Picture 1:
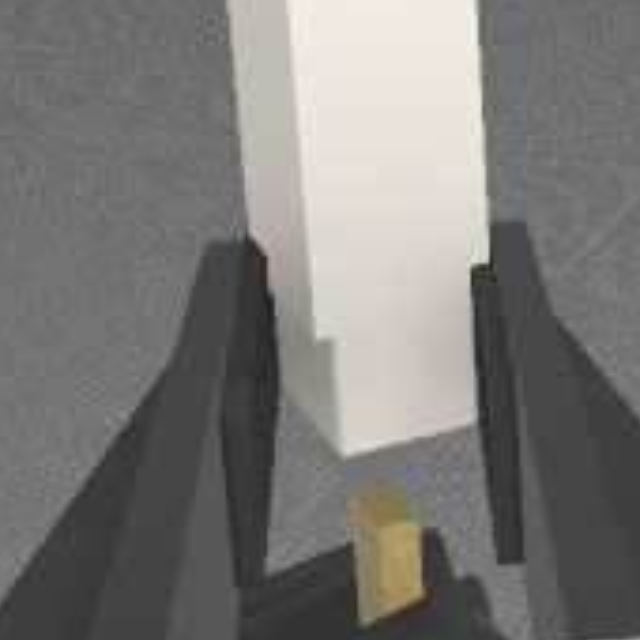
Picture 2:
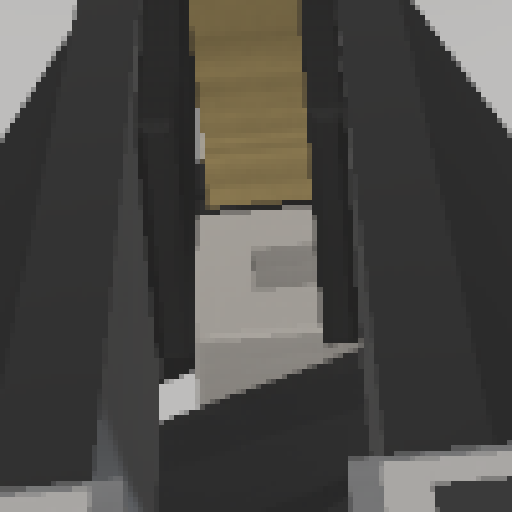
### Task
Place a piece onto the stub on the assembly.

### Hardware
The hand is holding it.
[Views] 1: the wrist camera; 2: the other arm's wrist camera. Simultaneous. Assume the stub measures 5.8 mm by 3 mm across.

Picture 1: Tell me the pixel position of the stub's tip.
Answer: (383, 505)
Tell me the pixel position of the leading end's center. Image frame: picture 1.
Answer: (378, 404)
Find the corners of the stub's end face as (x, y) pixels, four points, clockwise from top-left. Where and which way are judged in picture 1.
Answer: (350, 493), (388, 483), (418, 518), (378, 529)
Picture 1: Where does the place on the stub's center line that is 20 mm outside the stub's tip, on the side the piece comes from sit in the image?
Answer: (365, 252)
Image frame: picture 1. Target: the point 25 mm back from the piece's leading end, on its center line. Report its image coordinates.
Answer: (354, 78)
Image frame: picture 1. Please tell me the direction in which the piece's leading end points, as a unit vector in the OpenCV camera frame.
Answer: [0.03, 0.95, 0.31]
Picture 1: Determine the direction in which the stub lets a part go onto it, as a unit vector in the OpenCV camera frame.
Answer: [0.03, 0.95, 0.31]
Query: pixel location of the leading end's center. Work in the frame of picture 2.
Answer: (306, 264)
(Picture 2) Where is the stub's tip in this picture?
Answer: (259, 184)
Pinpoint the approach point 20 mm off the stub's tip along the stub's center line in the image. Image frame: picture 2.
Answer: (280, 443)
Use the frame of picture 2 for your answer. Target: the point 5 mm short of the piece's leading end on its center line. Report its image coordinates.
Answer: (311, 329)
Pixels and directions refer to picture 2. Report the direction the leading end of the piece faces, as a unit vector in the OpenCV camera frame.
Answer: [-0.03, -0.87, -0.50]
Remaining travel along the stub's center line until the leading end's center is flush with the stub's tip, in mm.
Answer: 7.0 mm
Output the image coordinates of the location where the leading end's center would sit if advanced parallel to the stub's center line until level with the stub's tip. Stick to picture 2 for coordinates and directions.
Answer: (299, 170)
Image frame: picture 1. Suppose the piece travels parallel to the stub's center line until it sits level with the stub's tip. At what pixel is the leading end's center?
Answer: (384, 488)
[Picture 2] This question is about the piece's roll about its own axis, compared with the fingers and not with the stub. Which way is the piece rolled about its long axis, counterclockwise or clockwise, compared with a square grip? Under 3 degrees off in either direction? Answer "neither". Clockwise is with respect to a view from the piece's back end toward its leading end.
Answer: Counterclockwise
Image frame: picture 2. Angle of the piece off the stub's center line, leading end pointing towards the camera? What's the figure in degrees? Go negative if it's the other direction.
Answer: 0
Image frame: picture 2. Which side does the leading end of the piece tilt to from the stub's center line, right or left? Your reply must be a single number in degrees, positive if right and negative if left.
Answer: 0
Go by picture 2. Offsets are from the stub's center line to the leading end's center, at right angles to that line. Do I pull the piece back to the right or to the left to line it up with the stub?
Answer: left
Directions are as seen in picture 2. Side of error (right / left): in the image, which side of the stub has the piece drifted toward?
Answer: Right
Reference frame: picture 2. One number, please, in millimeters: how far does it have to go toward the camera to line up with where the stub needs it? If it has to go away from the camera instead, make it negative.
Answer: +0.9 mm
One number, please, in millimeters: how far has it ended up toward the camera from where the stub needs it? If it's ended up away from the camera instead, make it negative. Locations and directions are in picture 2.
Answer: -0.9 mm
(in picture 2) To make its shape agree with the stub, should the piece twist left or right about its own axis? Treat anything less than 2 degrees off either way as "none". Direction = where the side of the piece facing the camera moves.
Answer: none
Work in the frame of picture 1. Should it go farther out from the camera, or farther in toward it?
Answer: Farther in toward the camera, 2.5 mm.
